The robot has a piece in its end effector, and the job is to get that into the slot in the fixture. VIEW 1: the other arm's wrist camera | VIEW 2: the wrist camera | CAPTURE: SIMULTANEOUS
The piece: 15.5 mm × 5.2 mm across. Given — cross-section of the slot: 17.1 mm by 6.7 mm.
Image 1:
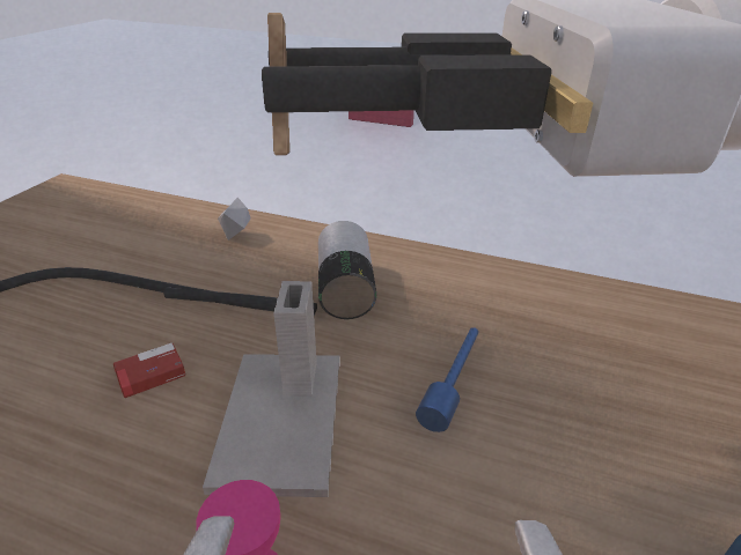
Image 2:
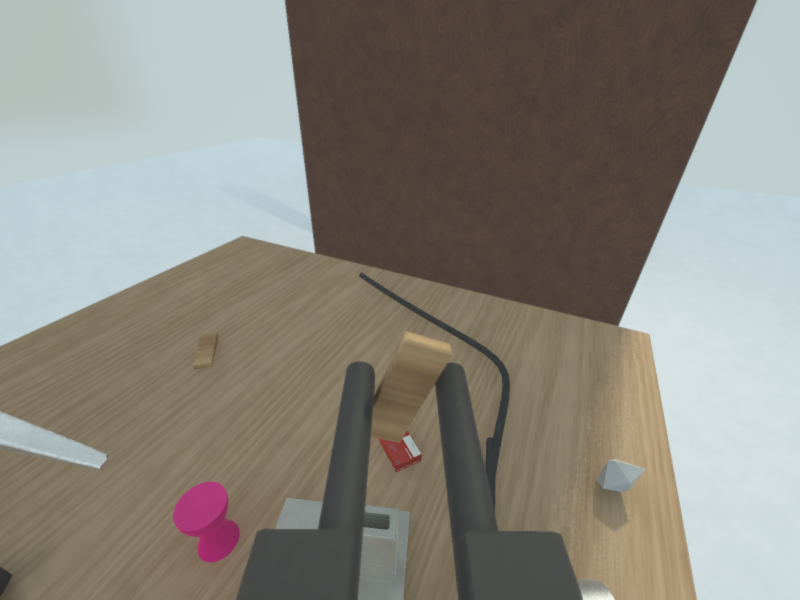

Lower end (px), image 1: [282, 154]
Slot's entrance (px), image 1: [293, 296]
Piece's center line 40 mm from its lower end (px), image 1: [277, 41]
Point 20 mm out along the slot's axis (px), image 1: [290, 257]
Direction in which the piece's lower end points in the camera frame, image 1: [0.00, 0.97, 0.26]
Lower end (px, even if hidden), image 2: [379, 433]
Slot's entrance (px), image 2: [371, 520]
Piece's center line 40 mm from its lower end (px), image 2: [419, 360]
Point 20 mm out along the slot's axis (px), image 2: [370, 497]
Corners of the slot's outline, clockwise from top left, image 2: [355, 510], [390, 515], [389, 530], [352, 525]
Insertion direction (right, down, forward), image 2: [-0.02, 0.84, 0.54]
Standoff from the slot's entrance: 64 mm
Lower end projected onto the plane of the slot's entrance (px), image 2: [381, 520]
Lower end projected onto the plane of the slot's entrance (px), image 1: [293, 290]
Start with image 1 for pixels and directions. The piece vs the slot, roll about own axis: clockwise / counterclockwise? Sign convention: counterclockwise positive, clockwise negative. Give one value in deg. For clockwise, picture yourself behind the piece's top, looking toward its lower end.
6
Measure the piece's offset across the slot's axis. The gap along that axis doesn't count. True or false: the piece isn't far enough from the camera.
False
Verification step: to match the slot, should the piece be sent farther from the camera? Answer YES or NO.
NO
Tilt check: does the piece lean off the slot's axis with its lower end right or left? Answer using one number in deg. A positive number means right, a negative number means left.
-3
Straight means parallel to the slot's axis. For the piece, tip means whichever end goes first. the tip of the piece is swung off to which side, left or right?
left
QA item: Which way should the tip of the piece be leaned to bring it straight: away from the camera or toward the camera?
The tip should be leaned 19° away from the camera.
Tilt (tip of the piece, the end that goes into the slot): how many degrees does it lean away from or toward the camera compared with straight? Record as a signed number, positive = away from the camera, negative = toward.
-19°
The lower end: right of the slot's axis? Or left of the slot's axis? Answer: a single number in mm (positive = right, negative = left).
0
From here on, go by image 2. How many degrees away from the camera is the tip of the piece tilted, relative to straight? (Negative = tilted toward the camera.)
3°
